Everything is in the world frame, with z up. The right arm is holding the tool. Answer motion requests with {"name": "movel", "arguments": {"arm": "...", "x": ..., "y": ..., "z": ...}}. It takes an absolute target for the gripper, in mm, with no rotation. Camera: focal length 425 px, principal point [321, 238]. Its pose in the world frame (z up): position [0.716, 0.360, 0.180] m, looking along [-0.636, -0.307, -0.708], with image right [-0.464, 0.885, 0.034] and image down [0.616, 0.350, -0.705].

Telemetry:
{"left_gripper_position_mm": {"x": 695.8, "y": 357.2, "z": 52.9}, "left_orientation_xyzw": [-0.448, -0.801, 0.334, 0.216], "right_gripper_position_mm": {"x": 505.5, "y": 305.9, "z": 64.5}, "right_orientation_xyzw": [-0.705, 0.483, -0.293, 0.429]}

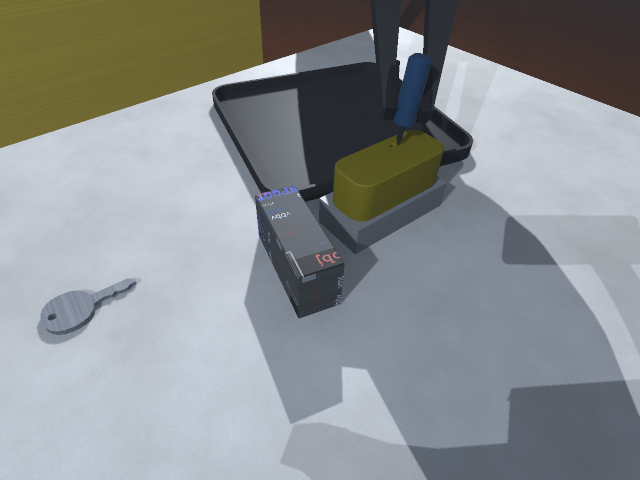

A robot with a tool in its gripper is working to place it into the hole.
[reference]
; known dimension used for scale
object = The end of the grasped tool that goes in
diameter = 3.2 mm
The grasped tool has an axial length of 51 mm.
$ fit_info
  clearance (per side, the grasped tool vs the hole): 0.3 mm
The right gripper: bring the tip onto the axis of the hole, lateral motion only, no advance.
{"name": "movel", "arguments": {"arm": "right", "x": 506.4, "y": 303.8, "z": 64.5}}

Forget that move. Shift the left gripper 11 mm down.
{"name": "movel", "arguments": {"arm": "left", "x": 695.8, "y": 357.2, "z": 41.9}}
